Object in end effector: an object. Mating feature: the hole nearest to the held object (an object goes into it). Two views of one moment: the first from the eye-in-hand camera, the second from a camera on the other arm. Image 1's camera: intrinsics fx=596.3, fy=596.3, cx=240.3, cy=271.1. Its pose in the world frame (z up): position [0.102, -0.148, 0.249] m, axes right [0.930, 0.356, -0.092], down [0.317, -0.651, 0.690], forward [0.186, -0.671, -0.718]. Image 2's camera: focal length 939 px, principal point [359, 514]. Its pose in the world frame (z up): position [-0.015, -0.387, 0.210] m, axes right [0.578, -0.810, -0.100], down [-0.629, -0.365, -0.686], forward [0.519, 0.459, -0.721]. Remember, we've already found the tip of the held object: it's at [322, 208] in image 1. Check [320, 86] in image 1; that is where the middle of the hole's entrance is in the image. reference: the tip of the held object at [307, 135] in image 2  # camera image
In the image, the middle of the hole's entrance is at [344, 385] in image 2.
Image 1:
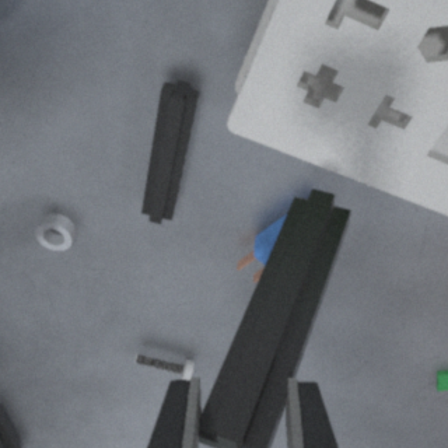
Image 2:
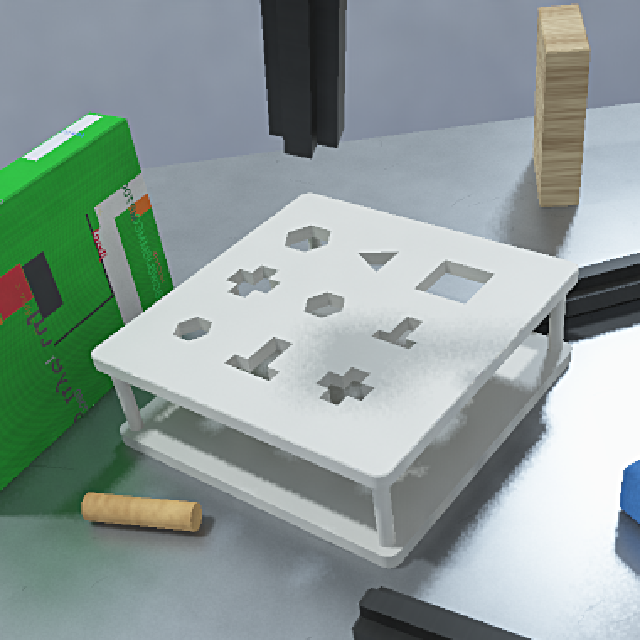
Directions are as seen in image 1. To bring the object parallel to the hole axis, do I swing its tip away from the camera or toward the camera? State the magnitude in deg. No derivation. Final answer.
away, 10°
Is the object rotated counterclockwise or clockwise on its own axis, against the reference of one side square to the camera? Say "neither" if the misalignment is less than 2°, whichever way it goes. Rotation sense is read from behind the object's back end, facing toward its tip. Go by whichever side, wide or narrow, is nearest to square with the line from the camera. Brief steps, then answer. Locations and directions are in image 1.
Across its tip, its midline runs from [299, 202] to [347, 214]
Square to the camera, that would run from [299, 199] to [346, 217]
So it's rolled about 10° counterclockwise
=> counterclockwise
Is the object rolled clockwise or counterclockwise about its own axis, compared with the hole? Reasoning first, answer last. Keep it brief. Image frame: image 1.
Across its tip, its midline runs from [299, 202] to [347, 214]
Matched to the hole, that would run from [300, 196] to [344, 219]
So it's rolled about 21° counterclockwise
=> counterclockwise
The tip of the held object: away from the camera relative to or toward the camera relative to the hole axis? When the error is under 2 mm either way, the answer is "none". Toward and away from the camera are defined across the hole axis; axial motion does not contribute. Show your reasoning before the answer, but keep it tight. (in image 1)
Image 1: tip at [322, 208], hole at [320, 86]
Image 2: tip at [307, 135], hole at [344, 385]
Let g be the gap along the axis, d the offset away from image 1's camera, and s the offset to the right in image 1
s ≈ 0.4 mm
In image 1 it looks 33.0 mm out along the axis: 0.45 g + 0.89 d = 33.0
In image 2 it looks 59.4 mm out along the axis: 0.79 g - 0.15 d + 0.6 s = 59.4
Solving: g = 74.8 mm, d = -0.7 mm
=> none
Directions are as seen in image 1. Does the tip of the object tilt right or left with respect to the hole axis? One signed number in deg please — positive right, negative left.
17
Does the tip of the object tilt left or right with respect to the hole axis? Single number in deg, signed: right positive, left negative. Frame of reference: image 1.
17
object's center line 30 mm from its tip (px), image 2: [304, 20]
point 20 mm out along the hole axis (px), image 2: [337, 329]
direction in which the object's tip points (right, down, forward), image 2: [-0.03, 0.43, 0.90]
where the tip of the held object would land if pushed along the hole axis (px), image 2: [342, 384]
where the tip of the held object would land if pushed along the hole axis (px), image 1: [321, 85]
